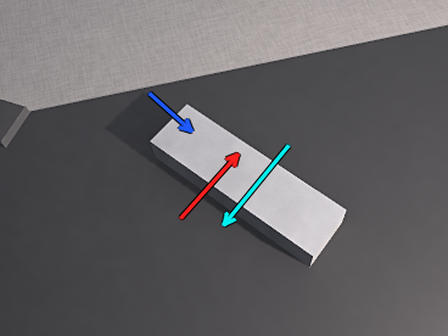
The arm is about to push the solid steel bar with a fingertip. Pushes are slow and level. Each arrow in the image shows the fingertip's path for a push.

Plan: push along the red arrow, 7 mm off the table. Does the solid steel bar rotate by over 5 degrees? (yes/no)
yes
